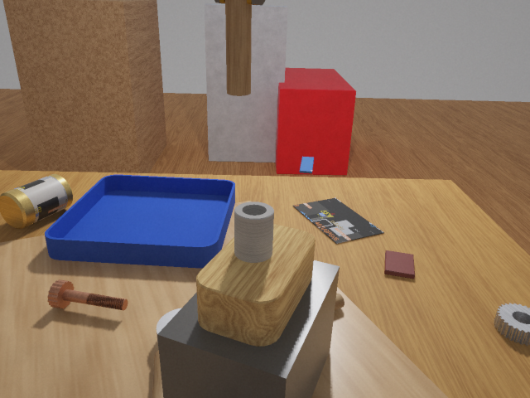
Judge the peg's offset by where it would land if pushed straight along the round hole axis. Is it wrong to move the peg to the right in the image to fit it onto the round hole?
No

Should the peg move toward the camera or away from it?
toward

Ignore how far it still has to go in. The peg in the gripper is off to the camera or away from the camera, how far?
Away from the camera, 3.1 mm.

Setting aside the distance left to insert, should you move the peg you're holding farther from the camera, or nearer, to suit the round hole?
Nearer

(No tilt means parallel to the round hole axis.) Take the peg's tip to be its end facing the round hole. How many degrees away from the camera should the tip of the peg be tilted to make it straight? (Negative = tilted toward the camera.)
-3.3°

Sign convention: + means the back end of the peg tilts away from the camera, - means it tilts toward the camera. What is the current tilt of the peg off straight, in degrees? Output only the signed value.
-3.3

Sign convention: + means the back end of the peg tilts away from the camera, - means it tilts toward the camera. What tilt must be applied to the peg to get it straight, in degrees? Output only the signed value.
+3.3
